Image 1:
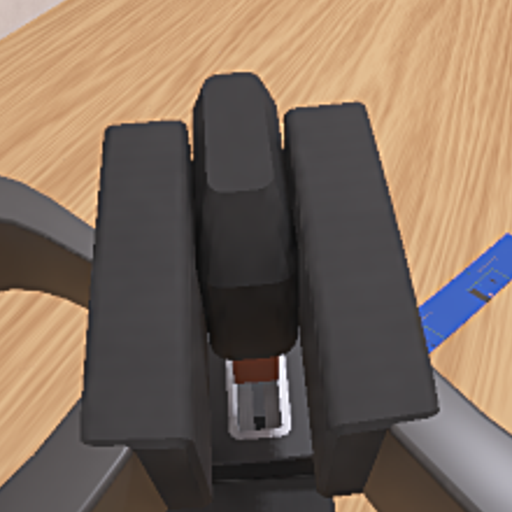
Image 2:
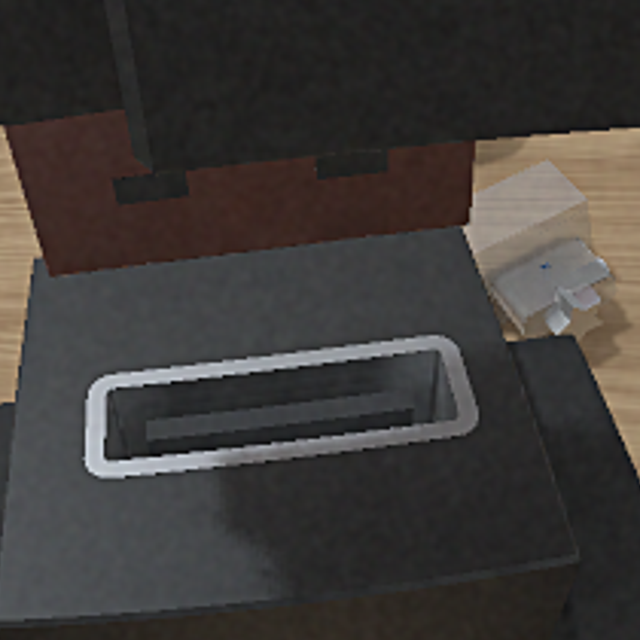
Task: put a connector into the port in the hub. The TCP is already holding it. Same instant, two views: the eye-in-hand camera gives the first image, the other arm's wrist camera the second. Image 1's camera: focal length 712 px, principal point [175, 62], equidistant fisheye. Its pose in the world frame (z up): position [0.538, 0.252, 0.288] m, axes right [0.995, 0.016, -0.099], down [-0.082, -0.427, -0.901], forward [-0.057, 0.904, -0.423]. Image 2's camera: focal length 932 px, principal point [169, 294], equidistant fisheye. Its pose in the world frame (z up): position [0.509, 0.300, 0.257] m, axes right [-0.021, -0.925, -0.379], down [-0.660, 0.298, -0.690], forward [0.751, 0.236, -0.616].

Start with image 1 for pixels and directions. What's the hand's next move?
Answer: It's lined up and straight, so slide it straight in.
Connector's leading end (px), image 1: [251, 309]
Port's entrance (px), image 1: [255, 361]
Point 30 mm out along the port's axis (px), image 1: [242, 203]
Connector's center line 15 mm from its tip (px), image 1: [244, 223]
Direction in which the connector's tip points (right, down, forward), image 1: [0.12, 0.77, 0.62]
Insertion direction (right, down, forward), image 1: [0.12, 0.77, 0.62]
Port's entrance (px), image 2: [278, 405]
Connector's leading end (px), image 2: [256, 221]
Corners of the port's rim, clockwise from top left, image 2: [106, 389], [439, 348], [460, 419], [103, 462]
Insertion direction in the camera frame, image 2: [0.15, 0.73, 0.67]
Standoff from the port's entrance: 12.1 mm
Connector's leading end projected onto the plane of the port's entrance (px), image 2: [276, 405]
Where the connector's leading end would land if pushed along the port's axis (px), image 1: [255, 360]
